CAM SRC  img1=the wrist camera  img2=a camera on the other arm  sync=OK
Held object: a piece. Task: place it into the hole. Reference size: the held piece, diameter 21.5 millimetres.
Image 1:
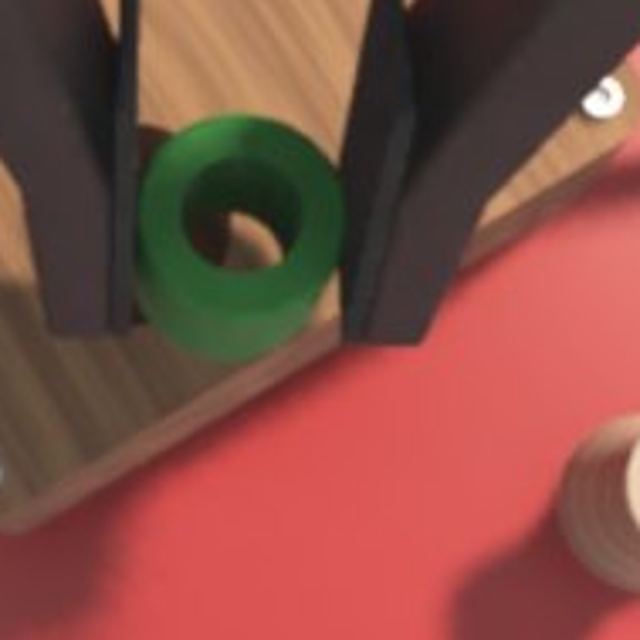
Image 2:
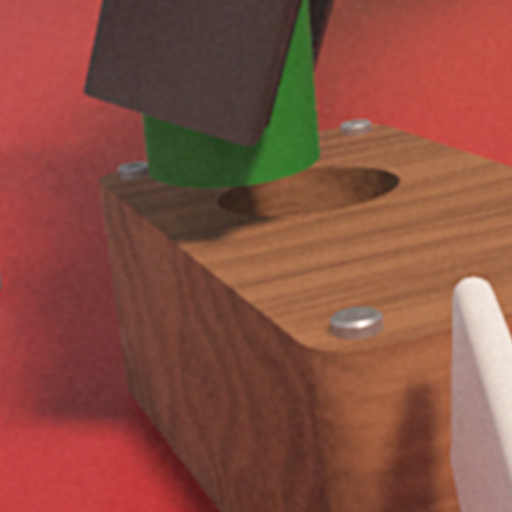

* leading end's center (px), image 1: [227, 265]
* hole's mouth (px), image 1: [126, 223]
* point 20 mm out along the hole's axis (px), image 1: [118, 181]
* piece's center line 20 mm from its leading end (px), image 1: [240, 217]
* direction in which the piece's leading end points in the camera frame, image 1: [0.03, 0.21, 0.98]
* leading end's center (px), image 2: [234, 161]
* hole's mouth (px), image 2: [308, 189]
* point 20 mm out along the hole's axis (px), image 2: [291, 41]
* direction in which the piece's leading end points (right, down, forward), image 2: [0.08, 0.98, 0.20]
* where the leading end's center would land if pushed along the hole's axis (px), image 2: [241, 217]
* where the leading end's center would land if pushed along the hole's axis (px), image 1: [226, 277]
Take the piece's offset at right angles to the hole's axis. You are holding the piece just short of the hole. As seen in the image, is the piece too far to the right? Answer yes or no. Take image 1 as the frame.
Yes
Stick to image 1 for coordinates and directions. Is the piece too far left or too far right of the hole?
right
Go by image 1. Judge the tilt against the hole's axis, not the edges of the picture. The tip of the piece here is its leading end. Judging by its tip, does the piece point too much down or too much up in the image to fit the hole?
down
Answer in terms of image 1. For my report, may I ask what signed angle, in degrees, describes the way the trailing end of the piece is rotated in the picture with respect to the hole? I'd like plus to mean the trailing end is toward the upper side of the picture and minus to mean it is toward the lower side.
+2.3°
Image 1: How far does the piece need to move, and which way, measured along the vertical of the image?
6.7 mm toward the top
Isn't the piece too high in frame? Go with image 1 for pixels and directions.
No
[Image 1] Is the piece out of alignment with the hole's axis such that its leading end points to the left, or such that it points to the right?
left
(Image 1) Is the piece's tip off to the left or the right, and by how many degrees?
The left, 2.9°
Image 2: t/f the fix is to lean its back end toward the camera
false
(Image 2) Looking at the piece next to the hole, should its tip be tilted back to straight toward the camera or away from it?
Its tip should be tilted back toward the camera.
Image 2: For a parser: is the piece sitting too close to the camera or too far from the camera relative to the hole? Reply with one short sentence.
It is too close to the camera.
